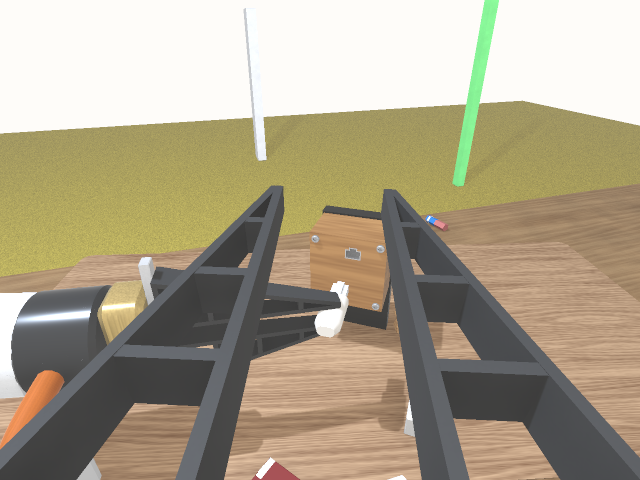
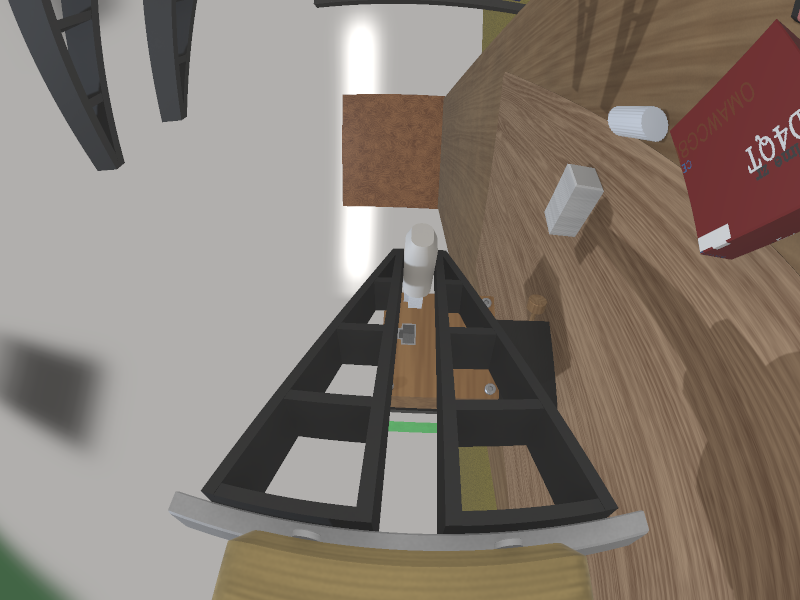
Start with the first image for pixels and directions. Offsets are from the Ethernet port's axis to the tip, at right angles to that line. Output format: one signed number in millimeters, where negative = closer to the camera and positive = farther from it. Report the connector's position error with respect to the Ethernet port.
2
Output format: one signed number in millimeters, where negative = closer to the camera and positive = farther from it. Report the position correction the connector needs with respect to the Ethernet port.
-2
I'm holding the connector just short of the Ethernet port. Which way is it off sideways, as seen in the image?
Right.
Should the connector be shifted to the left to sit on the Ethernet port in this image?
Yes
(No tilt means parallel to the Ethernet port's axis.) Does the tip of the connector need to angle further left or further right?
Further right
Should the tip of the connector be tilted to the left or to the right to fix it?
The tip should be tilted to the right.
